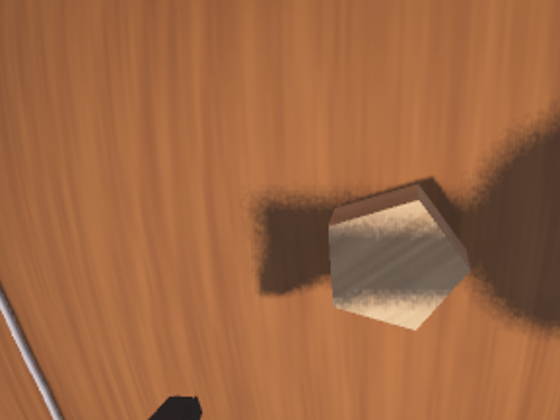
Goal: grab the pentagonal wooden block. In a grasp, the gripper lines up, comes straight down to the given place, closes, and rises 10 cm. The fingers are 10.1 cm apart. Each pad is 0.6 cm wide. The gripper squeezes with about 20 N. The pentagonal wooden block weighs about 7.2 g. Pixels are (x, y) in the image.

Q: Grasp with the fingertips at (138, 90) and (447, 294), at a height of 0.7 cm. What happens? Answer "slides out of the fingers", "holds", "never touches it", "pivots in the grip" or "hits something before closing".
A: holds
